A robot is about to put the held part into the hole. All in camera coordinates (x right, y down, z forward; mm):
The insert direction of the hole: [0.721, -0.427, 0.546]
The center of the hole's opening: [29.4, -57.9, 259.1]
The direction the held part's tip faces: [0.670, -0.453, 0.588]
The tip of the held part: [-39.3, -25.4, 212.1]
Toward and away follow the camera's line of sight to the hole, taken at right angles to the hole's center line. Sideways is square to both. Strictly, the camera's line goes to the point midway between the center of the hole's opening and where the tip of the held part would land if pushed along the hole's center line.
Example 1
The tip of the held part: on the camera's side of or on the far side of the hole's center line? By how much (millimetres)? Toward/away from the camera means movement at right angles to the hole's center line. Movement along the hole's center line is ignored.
3 mm to the far side
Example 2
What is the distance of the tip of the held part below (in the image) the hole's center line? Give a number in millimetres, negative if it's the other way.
-6
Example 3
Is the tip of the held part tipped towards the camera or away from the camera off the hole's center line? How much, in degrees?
3° away
